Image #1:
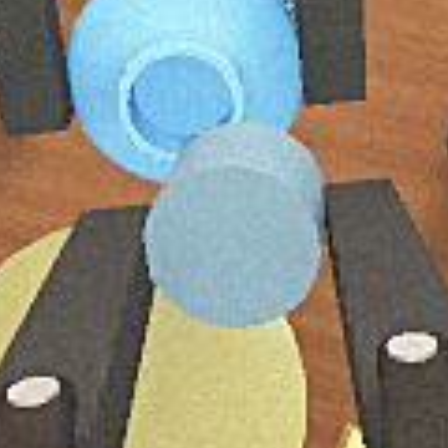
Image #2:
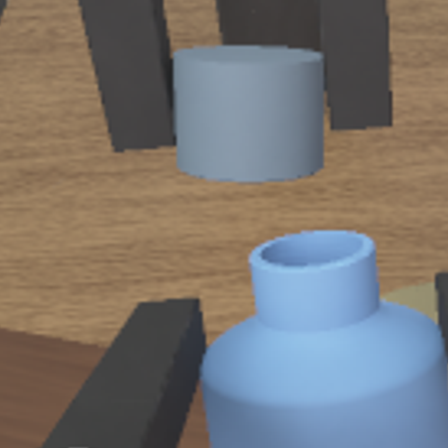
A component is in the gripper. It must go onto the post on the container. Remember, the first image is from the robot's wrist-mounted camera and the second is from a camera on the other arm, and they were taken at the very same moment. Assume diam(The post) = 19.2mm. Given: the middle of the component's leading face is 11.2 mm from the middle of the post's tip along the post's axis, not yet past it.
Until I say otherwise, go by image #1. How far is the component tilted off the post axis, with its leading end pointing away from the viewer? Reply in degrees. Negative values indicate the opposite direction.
-1
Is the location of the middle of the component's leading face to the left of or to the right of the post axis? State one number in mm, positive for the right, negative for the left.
+11
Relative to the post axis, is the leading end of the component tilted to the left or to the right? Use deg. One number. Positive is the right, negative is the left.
+6
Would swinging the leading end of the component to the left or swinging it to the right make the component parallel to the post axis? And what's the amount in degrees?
left, 6°
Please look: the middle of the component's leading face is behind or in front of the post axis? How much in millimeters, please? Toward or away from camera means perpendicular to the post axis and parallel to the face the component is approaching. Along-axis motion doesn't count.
behind, 9 mm
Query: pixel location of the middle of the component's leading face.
(246,197)
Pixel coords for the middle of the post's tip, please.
(180,105)
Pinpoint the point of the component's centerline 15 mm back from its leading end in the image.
(234,240)
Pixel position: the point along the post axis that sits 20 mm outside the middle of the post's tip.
(172,149)
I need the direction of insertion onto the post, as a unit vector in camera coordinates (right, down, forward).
[-0.07, -0.33, 0.94]
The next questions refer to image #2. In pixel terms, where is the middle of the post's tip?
(312,248)
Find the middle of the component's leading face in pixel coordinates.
(251,166)
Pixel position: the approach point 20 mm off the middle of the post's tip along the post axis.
(297,120)
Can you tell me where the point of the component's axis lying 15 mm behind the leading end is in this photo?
(250,72)
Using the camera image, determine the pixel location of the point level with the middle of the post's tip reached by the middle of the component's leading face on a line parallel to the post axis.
(260,232)
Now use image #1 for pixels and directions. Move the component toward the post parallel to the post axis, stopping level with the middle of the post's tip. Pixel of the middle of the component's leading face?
(246,170)
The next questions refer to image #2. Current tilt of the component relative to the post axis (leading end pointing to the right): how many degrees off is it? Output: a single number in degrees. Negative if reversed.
-7
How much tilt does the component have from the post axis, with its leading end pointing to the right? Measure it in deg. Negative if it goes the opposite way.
-7
